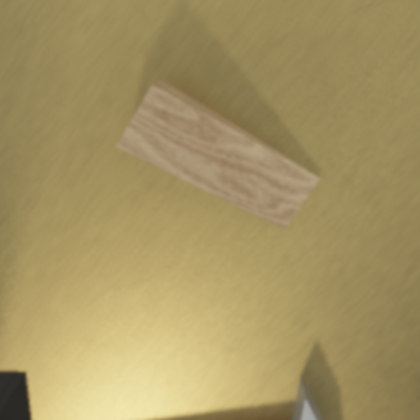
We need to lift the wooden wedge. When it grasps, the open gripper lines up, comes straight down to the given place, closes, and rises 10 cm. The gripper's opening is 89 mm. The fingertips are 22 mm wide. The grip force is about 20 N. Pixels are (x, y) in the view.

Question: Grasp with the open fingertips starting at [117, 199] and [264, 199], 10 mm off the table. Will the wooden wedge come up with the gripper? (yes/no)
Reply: no
